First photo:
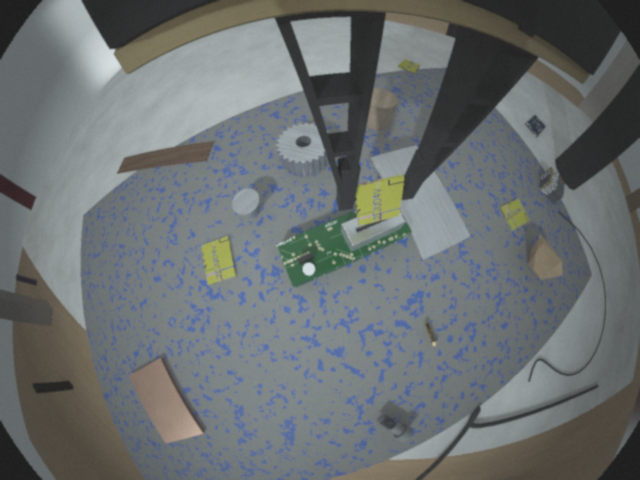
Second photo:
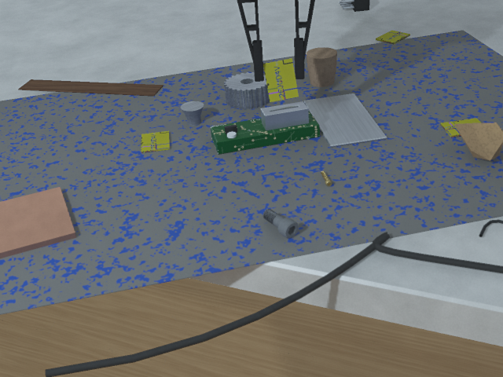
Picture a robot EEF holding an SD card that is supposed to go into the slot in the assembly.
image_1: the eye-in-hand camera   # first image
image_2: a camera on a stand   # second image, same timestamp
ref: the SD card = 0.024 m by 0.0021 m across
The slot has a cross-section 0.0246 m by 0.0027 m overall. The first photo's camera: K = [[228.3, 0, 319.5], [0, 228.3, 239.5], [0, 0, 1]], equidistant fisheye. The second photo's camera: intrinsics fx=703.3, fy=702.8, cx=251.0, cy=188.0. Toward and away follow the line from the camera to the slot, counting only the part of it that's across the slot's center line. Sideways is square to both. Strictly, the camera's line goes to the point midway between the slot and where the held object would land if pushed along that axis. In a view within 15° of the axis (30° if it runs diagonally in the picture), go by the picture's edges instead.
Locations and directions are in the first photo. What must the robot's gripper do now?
Tilt the SD card's rear end 13° to the right and 6° toward the viewer, pivoting on its bottom. Twist it 13° anticlockwise, as seen from its rear end. Shift the SD card 1 mm to the left and 1 mm away from the viewer. Then push it straight in.
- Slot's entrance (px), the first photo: (374, 222)
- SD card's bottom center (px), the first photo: (378, 219)
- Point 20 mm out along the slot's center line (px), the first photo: (381, 208)
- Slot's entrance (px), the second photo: (284, 108)
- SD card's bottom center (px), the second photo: (284, 99)
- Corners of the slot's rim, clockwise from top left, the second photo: (269, 109), (298, 105), (298, 106), (270, 111)
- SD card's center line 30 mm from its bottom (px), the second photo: (277, 63)
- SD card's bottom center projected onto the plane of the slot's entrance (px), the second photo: (284, 109)
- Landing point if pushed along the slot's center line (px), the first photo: (376, 225)
